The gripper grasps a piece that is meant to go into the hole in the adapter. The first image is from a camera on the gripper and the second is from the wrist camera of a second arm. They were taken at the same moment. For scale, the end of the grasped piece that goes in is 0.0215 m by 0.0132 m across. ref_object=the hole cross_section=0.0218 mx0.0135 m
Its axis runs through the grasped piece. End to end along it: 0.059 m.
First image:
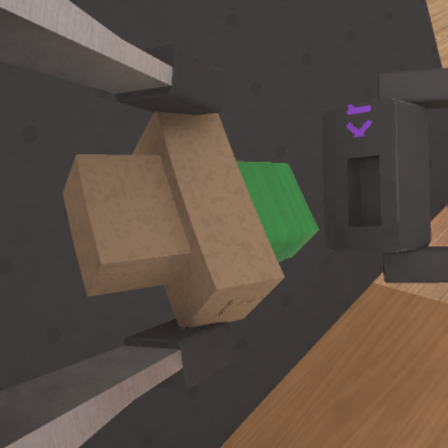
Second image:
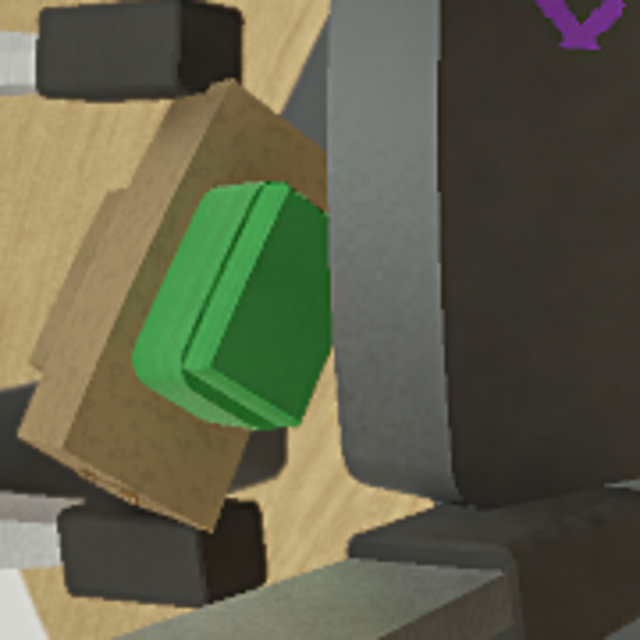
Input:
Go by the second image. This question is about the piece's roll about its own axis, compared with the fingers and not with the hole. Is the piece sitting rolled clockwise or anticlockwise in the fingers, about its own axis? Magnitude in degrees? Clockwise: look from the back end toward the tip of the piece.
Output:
Anticlockwise, 32 degrees
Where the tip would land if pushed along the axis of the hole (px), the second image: [454, 317]
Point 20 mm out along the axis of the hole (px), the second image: [338, 256]
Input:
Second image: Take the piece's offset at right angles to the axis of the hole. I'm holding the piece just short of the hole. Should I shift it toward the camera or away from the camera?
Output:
I should shift it toward the camera.
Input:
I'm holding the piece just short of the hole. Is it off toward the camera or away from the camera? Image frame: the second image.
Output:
It's off away from the camera.
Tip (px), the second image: [294, 305]
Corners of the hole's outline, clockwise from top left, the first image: [346, 158], [379, 155], [381, 226], [348, 226]
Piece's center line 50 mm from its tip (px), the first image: [119, 222]
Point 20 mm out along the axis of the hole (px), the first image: [318, 191]
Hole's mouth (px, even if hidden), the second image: [450, 259]
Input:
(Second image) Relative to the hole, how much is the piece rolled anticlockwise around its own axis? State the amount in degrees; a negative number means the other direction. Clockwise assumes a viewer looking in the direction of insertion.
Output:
32
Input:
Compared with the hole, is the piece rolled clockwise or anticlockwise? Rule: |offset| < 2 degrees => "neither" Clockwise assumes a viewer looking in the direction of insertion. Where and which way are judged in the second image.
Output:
Anticlockwise
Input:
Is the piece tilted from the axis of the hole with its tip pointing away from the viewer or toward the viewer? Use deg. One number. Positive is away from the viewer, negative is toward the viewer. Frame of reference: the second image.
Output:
-2
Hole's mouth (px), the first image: [363, 191]
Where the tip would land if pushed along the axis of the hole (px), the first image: [363, 208]
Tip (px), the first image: [291, 210]
